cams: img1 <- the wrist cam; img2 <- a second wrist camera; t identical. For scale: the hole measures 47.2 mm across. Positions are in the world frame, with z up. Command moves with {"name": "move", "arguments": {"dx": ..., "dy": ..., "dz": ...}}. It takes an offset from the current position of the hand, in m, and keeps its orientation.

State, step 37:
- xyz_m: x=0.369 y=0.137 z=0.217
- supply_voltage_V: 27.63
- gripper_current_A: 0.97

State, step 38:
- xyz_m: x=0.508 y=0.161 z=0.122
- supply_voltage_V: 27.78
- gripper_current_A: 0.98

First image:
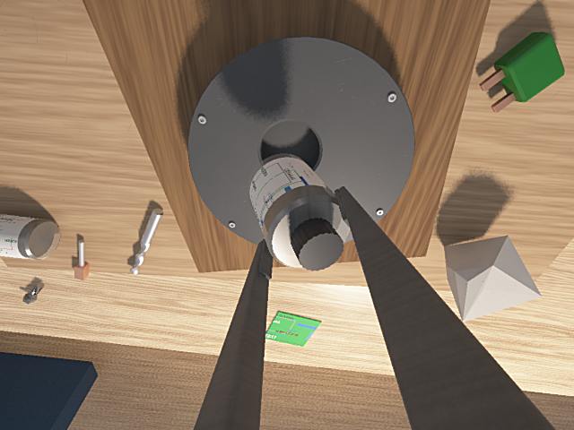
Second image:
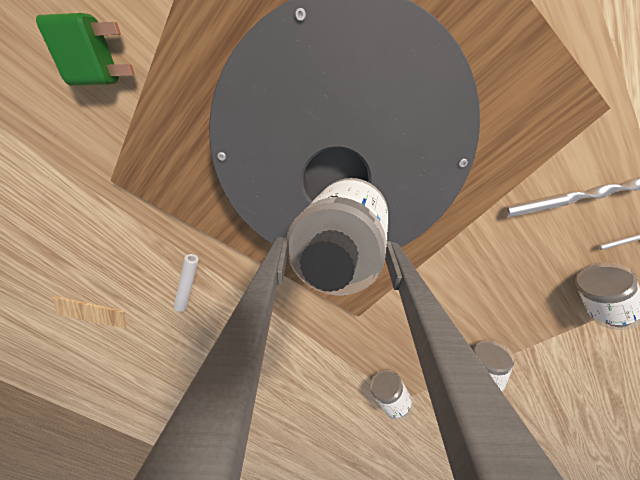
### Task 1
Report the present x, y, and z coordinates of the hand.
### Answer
x=0.508 y=0.161 z=0.122
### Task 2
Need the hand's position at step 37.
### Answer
x=0.369 y=0.137 z=0.217
